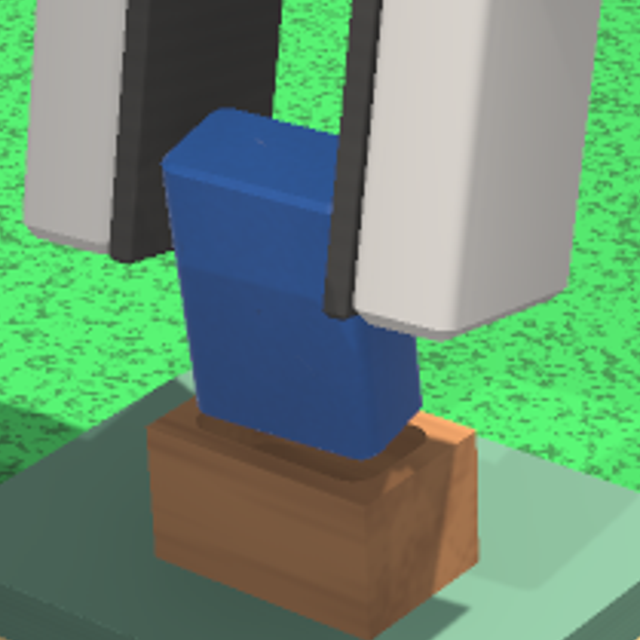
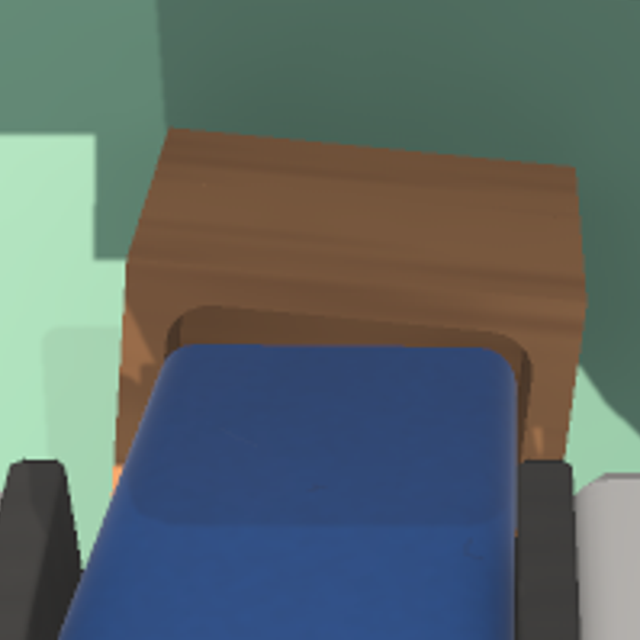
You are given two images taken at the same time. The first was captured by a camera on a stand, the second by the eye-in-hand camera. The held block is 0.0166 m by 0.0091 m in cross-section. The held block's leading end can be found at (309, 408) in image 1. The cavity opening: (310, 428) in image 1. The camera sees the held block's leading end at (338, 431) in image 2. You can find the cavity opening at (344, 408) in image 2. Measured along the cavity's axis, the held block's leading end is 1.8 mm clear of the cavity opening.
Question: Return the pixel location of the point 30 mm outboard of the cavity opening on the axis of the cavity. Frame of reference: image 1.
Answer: (294, 73)
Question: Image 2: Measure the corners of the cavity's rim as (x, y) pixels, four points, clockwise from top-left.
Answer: (168, 301), (537, 336), (514, 511), (155, 479)
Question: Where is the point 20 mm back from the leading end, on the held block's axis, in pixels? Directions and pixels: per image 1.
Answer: (283, 193)
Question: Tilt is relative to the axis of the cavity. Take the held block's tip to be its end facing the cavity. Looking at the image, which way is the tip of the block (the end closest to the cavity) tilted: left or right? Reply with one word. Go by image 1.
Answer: right
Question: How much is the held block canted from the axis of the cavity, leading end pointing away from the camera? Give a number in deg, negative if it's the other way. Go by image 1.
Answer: 7
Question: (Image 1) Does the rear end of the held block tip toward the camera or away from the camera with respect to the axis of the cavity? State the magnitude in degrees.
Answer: toward, 7°
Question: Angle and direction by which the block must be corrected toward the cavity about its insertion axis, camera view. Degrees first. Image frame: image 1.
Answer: 6° clockwise
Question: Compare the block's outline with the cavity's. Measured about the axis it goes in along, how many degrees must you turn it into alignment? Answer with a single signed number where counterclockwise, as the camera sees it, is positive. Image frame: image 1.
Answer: -6 degrees
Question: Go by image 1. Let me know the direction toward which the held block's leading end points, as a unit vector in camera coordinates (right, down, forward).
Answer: [0.12, 0.76, 0.64]
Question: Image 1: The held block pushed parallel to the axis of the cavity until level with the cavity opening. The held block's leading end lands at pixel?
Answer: (310, 429)
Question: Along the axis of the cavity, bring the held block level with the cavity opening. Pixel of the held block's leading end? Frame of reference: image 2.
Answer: (341, 406)
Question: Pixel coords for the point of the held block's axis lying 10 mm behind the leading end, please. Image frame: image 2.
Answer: (315, 560)
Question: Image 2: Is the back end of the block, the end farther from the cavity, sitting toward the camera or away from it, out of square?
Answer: Toward the camera
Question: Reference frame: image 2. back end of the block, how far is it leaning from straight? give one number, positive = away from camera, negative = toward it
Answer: -8°
